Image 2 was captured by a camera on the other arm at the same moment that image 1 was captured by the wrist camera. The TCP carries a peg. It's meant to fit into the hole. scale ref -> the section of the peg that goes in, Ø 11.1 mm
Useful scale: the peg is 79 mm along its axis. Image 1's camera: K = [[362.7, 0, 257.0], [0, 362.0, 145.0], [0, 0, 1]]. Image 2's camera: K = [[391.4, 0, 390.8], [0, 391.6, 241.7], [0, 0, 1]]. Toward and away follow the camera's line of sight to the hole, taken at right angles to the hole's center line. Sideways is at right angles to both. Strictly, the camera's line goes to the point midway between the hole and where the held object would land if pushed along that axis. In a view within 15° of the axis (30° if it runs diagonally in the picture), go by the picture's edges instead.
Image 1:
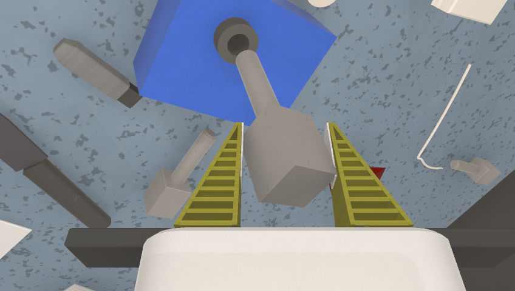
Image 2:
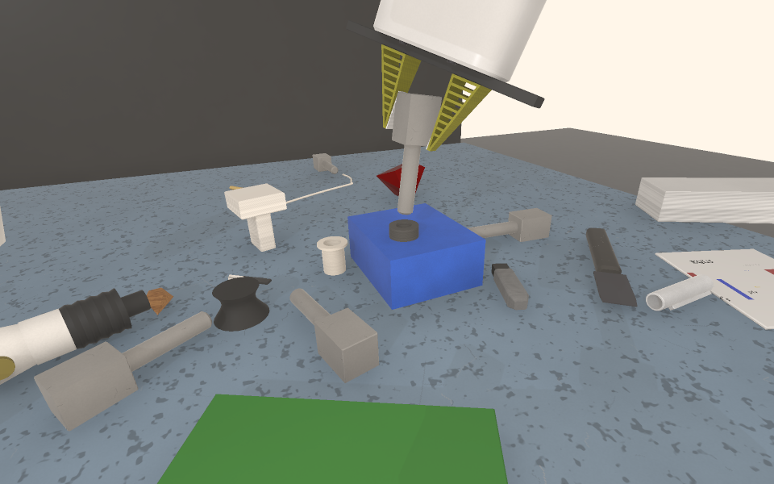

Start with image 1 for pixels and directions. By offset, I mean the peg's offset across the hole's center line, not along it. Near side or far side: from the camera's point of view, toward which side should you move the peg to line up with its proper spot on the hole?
Near side
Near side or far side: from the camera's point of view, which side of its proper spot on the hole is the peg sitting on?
Far side
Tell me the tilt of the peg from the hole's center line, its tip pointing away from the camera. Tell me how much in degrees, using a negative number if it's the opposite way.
-4
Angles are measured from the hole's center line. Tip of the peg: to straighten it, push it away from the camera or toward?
Away
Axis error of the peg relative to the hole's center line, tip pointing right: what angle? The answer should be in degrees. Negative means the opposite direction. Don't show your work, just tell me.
7
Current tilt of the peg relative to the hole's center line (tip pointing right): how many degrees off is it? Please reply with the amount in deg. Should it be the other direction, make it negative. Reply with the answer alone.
7
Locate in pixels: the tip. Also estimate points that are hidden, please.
(246, 58)
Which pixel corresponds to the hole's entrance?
(238, 44)
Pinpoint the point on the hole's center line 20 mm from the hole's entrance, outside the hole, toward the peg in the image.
(251, 64)
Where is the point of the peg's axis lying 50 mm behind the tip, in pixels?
(275, 129)
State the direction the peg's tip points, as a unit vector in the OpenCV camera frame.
[-0.26, -0.73, 0.63]
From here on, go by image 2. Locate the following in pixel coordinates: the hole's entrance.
(403, 224)
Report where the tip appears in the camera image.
(404, 213)
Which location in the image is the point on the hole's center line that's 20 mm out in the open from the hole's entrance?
(403, 197)
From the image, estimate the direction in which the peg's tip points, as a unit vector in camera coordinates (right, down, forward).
[-0.10, 0.93, 0.36]
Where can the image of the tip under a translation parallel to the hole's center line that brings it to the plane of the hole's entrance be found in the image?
(404, 222)
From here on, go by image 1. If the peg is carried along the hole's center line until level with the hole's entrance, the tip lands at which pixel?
(241, 51)
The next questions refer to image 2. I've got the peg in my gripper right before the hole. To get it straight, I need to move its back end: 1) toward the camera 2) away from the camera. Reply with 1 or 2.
1
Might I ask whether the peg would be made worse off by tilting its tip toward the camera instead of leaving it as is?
Yes
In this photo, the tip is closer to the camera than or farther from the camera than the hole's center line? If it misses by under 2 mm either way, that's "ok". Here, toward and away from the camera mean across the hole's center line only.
Farther
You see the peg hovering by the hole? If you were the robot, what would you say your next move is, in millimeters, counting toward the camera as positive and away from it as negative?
+4 mm
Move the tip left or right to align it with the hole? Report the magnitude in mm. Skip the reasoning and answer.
Left, 1 mm
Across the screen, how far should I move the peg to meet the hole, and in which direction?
1 mm to the left
